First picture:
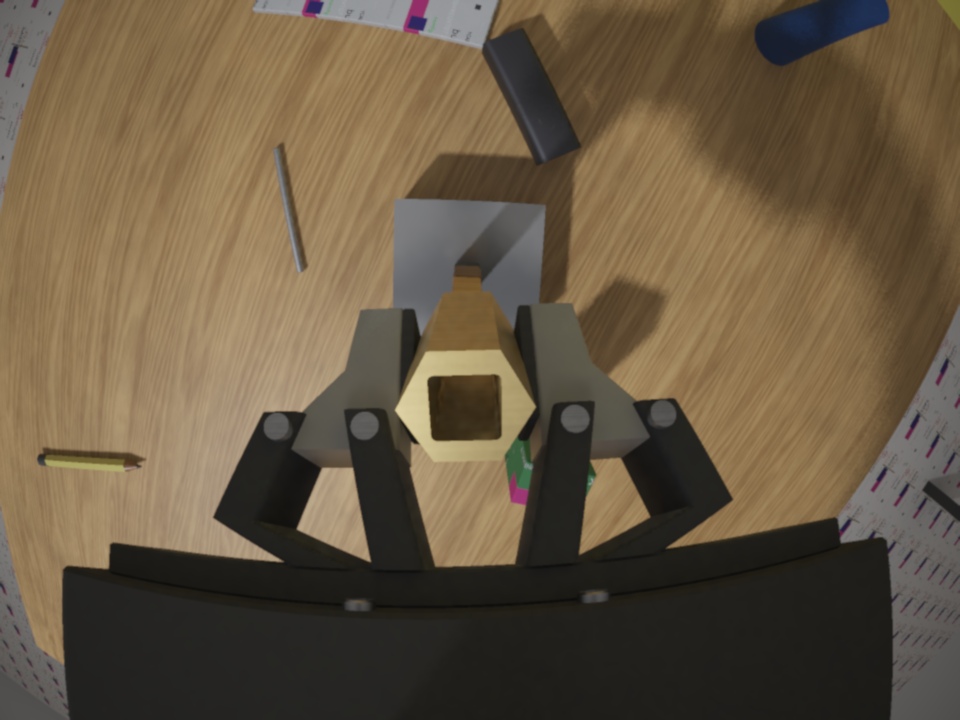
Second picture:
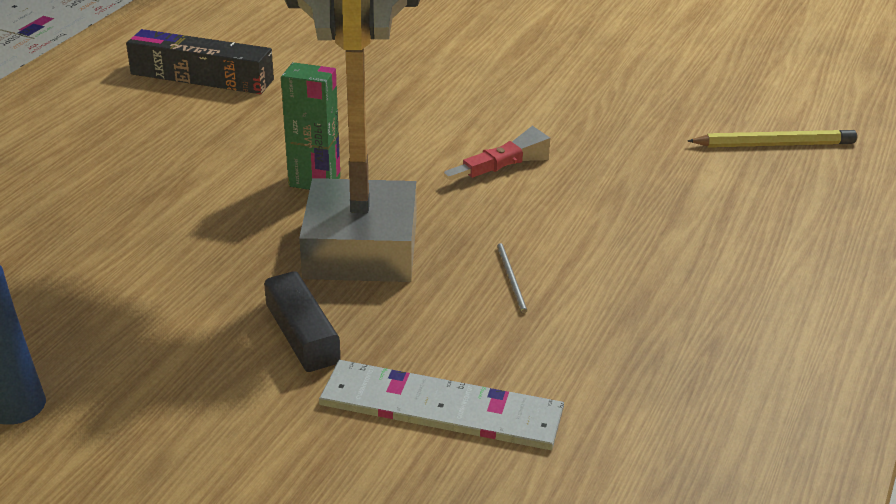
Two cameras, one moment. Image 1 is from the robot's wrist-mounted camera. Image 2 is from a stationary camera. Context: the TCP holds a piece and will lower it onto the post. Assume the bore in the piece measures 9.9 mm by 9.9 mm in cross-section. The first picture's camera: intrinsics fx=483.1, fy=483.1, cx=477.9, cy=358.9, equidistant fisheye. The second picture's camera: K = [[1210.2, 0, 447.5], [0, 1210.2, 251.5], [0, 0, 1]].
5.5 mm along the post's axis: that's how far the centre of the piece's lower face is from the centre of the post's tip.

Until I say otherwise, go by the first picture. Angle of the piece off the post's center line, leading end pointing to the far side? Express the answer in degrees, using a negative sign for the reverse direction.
-0.6
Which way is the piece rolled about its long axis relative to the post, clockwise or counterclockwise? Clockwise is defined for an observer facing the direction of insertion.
Counterclockwise
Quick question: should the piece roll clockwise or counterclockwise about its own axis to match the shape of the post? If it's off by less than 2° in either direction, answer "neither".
Clockwise
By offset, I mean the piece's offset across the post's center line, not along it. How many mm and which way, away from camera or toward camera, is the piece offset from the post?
6 mm toward the camera.
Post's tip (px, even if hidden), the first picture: (465, 347)
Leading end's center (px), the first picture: (468, 330)
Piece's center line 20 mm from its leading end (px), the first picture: (467, 363)
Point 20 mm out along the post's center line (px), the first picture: (465, 380)
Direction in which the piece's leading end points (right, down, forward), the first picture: [-0.01, -0.33, 0.94]
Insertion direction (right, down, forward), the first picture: [-0.02, -0.32, 0.95]
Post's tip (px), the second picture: (354, 48)
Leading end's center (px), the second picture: (352, 43)
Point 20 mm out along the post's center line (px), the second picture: (353, 14)
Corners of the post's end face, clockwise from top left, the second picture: (346, 44), (364, 44), (362, 52), (345, 52)
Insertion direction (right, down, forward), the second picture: [-0.02, 0.81, 0.58]
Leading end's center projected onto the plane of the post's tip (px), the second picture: (353, 52)
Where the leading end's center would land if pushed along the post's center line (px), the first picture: (468, 323)
